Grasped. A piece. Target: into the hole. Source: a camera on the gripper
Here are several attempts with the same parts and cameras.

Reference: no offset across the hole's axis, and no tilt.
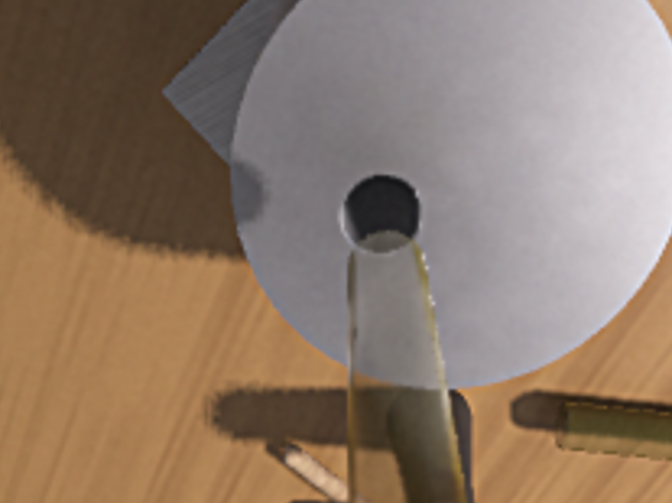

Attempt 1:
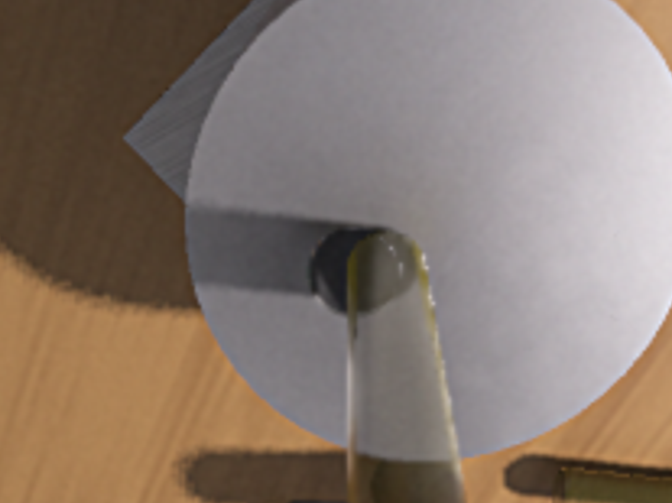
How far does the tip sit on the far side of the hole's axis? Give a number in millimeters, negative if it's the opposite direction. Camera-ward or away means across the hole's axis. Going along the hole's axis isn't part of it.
-0.8
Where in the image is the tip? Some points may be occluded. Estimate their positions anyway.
(386, 267)
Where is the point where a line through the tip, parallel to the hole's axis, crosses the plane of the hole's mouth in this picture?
(386, 266)
